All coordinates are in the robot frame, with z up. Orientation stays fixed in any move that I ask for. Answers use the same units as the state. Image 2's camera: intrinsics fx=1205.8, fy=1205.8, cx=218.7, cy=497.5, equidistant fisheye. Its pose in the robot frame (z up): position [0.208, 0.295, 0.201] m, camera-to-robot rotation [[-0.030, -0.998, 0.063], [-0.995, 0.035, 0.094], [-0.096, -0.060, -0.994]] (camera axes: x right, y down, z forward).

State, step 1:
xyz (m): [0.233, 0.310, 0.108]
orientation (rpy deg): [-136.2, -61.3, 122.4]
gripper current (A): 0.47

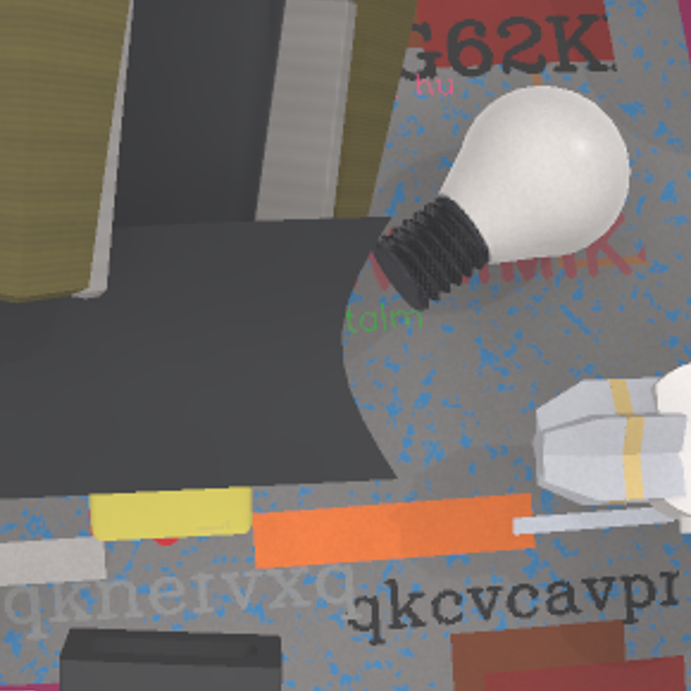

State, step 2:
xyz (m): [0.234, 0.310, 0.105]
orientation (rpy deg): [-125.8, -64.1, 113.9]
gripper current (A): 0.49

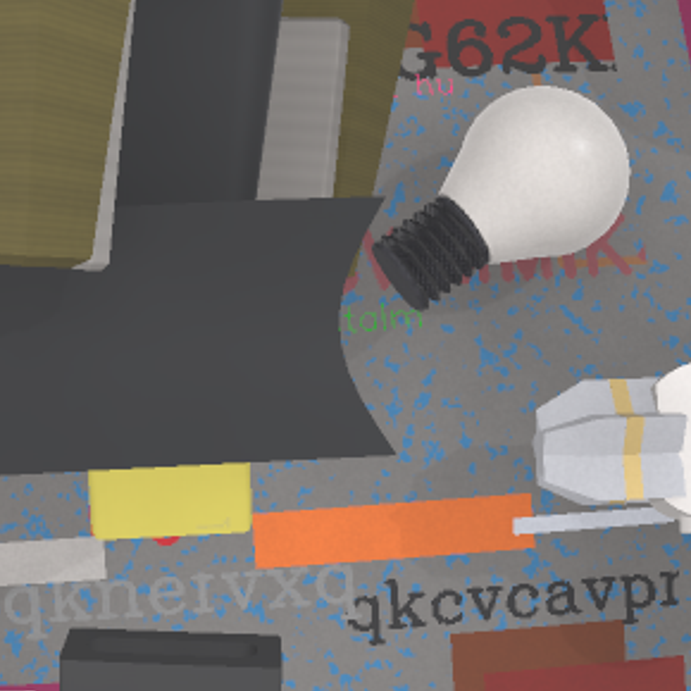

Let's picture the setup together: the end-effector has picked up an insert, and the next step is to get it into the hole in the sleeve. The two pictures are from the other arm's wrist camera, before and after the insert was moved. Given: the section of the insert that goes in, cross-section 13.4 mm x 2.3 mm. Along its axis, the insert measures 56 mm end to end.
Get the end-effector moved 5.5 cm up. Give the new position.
[0.234, 0.310, 0.160]
